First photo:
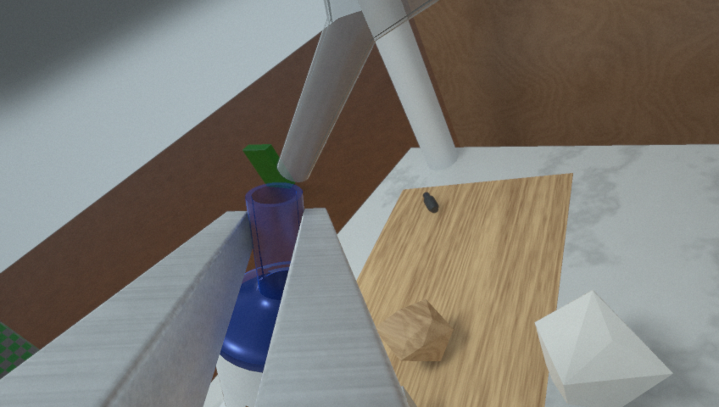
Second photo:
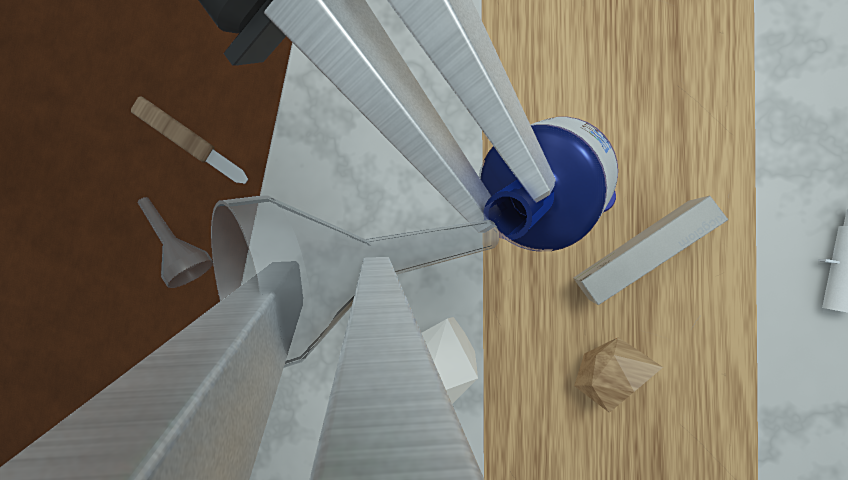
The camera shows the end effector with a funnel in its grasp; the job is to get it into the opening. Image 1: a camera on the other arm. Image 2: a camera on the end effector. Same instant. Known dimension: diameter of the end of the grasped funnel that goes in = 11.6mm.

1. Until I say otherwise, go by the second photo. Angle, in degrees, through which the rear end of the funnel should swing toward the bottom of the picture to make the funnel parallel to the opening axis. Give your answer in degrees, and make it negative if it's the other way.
0.7
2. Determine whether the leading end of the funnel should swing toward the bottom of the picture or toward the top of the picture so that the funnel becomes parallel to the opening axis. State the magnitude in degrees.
up, 0.7°
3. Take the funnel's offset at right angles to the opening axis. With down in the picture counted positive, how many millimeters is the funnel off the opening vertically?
5 mm
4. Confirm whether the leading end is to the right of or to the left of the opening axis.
left
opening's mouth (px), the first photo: [274, 194]
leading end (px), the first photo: [293, 170]
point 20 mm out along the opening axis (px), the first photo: [266, 125]
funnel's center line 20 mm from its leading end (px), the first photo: [316, 113]
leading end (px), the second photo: [489, 234]
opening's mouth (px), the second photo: [507, 215]
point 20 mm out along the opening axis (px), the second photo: [486, 232]
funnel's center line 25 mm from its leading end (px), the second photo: [423, 248]
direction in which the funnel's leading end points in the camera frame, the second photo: [0.82, -0.17, 0.55]
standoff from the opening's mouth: 6 mm
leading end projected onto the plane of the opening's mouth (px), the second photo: [495, 228]
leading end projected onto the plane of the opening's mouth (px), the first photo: [295, 190]
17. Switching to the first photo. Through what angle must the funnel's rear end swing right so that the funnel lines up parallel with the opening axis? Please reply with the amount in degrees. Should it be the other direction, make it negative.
-19.9
